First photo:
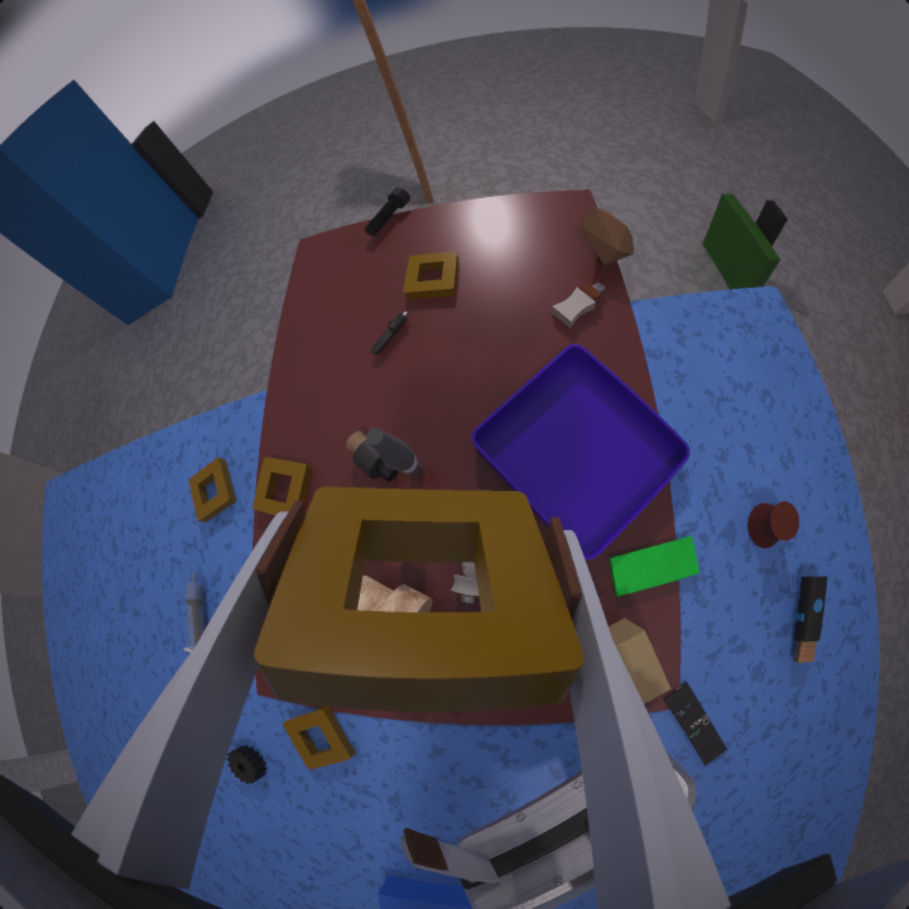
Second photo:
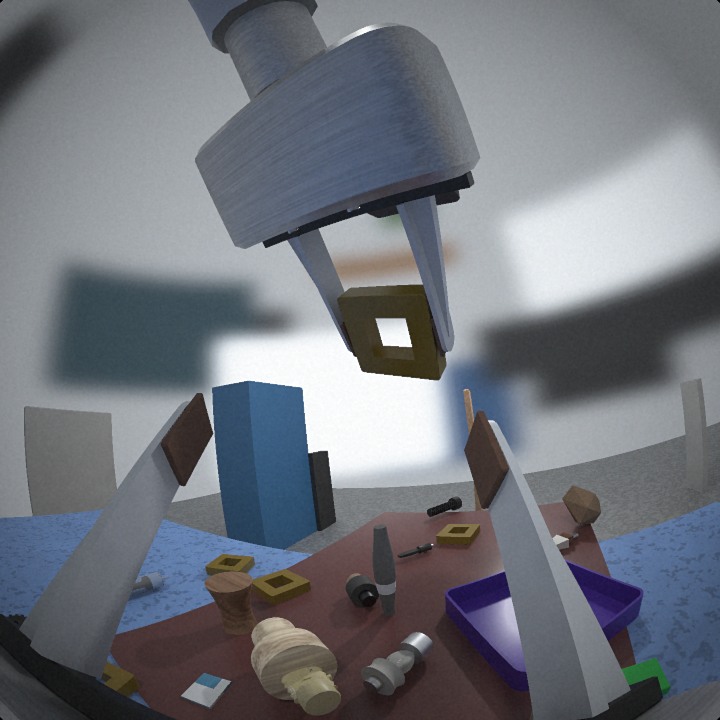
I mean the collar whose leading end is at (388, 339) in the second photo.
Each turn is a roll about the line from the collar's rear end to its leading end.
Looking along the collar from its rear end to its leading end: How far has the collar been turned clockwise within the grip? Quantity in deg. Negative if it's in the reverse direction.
-5
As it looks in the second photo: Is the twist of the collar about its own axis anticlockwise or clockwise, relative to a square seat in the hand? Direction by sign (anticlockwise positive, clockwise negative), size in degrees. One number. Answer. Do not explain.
-5
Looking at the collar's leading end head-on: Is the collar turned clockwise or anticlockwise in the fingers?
Clockwise
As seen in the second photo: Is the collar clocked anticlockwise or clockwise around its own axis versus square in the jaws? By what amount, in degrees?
Clockwise, 5 degrees
